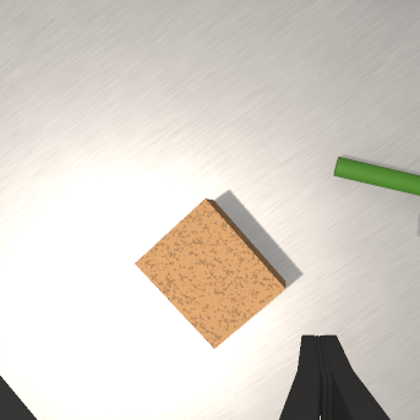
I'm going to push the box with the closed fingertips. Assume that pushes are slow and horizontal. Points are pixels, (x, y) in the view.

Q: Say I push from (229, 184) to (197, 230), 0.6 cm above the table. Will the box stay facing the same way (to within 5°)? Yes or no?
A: No
